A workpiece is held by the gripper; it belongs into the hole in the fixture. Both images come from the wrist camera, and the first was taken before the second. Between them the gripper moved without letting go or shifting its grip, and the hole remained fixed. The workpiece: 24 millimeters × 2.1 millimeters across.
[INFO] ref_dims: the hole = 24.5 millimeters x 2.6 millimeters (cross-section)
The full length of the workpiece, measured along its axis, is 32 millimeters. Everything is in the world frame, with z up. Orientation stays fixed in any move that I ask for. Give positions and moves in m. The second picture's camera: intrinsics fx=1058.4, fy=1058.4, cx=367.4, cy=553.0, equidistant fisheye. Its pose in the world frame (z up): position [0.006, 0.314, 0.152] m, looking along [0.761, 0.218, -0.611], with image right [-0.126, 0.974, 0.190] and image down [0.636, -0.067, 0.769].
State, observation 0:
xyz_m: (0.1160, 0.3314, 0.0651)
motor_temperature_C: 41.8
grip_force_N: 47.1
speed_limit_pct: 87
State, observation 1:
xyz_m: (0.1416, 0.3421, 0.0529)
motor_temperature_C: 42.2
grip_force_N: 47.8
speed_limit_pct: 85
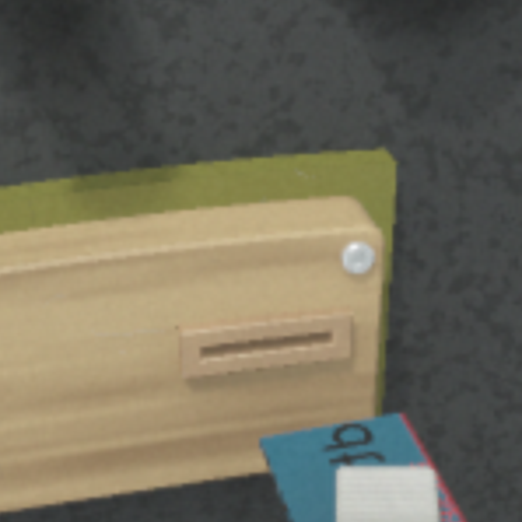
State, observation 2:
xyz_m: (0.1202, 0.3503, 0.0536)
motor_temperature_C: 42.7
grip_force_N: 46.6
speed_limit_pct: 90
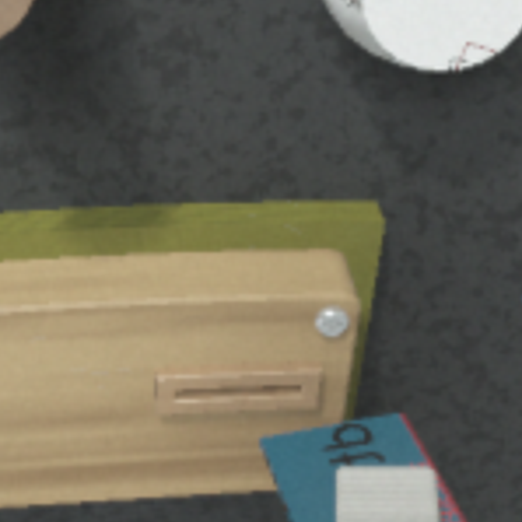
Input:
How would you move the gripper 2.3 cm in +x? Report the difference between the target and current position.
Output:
(0.0230, 0.0000, 0.0000)

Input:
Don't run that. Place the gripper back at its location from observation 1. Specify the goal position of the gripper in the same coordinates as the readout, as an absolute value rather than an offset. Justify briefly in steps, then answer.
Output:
Now at (0.1202, 0.3503, 0.0536)
Move by (0.0214, -0.0082, -0.0007)
x: 0.1202 + 0.0214 = 0.1416
y: 0.3503 - 0.0082 = 0.3421
z: 0.0536 - 0.0007 = 0.0529
Answer: (0.1416, 0.3421, 0.0529)
